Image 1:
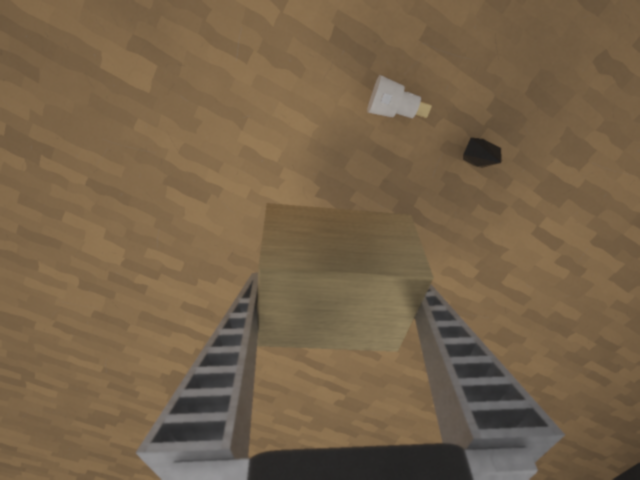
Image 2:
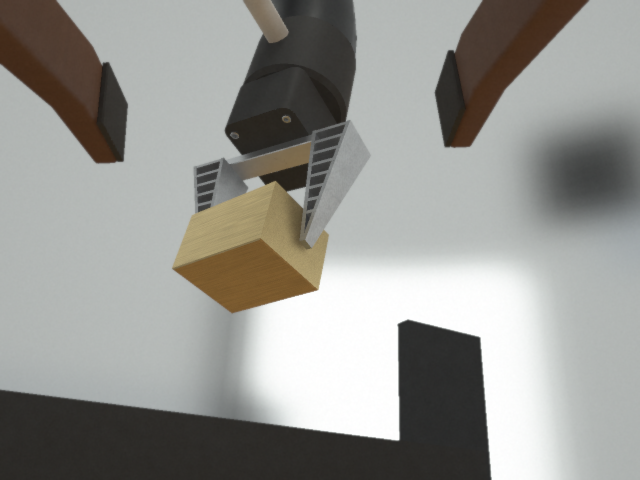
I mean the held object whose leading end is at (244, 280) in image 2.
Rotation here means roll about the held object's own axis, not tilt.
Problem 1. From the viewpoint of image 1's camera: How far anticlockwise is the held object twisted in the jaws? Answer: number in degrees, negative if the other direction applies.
-8
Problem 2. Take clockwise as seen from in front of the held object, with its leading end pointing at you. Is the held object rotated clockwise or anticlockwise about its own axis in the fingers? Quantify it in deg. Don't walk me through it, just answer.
anticlockwise, 8 degrees
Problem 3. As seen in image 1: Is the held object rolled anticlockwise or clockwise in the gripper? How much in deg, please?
clockwise, 8 degrees
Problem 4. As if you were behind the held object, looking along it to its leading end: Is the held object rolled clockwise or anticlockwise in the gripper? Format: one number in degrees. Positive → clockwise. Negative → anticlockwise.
8
